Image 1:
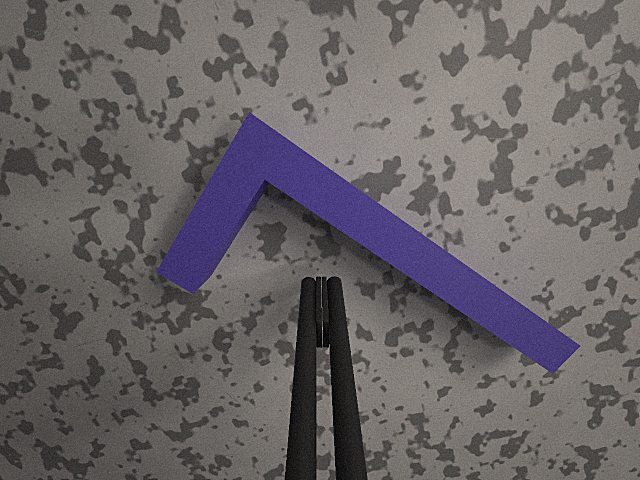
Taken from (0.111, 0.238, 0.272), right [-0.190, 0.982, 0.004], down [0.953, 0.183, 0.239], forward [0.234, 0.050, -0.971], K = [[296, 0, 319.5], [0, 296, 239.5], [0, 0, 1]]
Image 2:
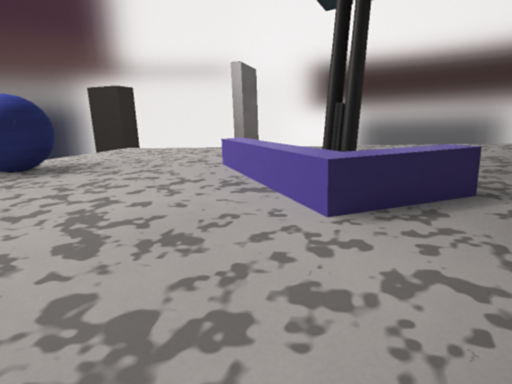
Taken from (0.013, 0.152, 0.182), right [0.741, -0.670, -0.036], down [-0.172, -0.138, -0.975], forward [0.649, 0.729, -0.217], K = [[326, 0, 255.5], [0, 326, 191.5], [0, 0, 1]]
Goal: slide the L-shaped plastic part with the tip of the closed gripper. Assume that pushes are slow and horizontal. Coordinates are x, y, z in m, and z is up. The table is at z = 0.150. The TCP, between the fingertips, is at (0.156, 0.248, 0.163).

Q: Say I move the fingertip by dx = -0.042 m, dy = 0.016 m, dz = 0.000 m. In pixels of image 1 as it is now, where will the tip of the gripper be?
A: (388, 190)

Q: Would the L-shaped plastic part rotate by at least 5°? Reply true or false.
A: true

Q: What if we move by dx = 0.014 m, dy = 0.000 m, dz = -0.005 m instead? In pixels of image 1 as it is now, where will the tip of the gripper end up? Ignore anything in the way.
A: (315, 313)

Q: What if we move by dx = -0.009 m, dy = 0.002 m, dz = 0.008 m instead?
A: (331, 276)

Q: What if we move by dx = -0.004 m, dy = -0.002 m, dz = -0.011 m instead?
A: (318, 270)
